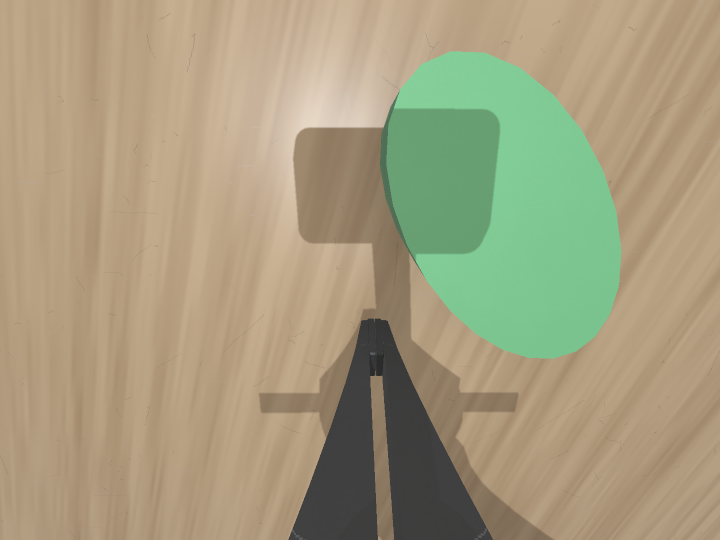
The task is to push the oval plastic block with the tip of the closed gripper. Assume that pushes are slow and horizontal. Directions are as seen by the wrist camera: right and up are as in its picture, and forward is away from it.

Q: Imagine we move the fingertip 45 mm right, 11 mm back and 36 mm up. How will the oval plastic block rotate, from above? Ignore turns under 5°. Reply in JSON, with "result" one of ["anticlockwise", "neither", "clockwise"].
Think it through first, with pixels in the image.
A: The push goes from (373, 329) to (498, 236).
In the image, it goes mostly right.
The center of mass is at (493, 222).
The push's line passes below the center of mass.
Pushing right, below the center of mass, turns it counterclockwise.
Answer: {"result": "anticlockwise"}

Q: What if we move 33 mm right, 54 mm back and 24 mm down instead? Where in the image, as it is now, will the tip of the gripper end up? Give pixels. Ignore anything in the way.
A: (530, 481)

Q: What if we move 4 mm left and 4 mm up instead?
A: (362, 318)

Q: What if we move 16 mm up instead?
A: (373, 289)
